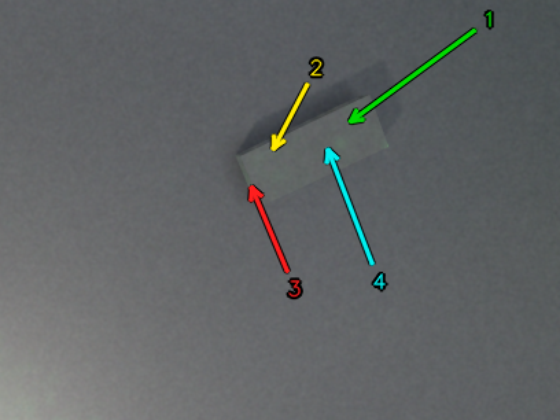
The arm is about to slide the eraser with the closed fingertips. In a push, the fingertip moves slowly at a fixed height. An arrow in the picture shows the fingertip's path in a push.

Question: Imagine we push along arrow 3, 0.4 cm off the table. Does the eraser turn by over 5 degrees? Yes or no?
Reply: Yes
